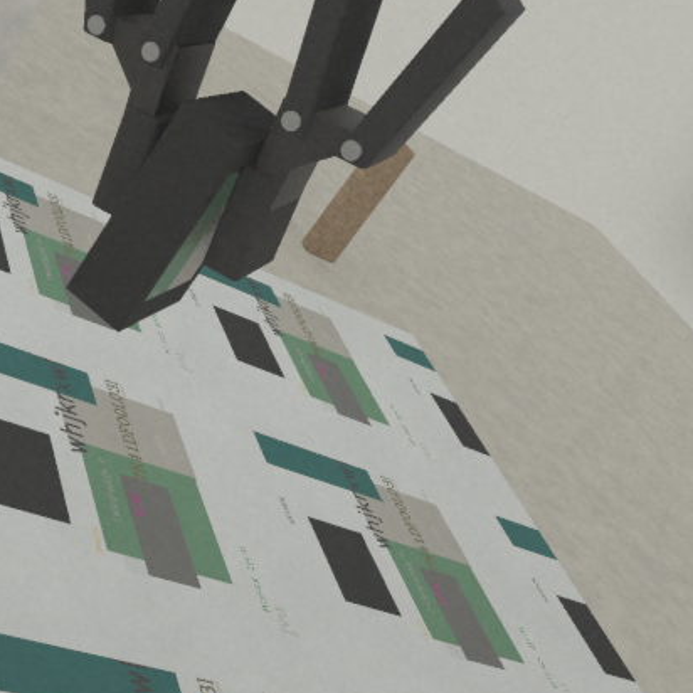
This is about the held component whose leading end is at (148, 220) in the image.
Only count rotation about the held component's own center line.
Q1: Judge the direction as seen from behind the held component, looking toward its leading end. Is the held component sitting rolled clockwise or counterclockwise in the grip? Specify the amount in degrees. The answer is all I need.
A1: Counterclockwise, 11°
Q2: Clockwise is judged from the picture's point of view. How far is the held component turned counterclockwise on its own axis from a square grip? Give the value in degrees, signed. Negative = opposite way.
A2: -11
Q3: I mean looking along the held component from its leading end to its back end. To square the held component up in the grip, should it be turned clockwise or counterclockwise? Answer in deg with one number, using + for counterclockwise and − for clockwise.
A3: 11
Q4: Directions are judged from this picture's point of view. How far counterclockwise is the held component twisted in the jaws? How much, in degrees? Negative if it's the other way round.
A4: -11
